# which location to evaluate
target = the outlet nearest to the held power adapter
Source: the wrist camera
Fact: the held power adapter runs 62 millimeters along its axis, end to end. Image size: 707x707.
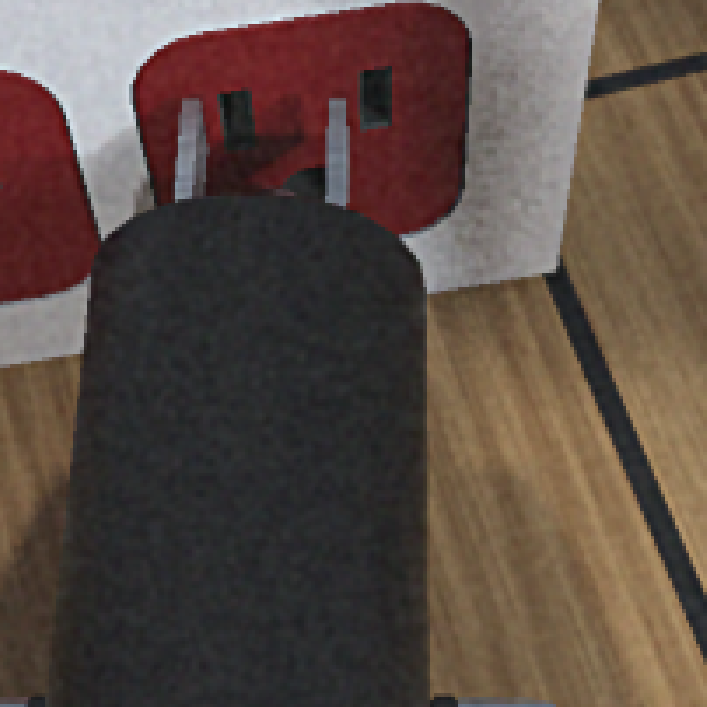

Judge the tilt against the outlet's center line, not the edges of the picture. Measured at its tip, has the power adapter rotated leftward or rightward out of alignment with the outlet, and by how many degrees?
Rightward, 12°
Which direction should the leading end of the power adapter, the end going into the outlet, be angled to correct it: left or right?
left
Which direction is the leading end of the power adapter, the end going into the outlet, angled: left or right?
right
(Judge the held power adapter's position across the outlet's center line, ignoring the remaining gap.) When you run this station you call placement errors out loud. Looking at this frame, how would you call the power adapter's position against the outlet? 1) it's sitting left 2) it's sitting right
1
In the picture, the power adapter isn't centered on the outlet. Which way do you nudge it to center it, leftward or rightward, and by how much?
Rightward, 3.7 mm
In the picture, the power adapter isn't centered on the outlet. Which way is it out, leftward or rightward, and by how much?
Leftward, 3.7 mm
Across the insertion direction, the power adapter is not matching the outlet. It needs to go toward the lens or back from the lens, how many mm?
Back from the lens, 2.6 mm.
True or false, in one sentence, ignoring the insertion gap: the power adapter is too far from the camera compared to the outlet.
False, it is not too far from the camera.
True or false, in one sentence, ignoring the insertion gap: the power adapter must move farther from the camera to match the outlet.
True, it must move farther from the camera.
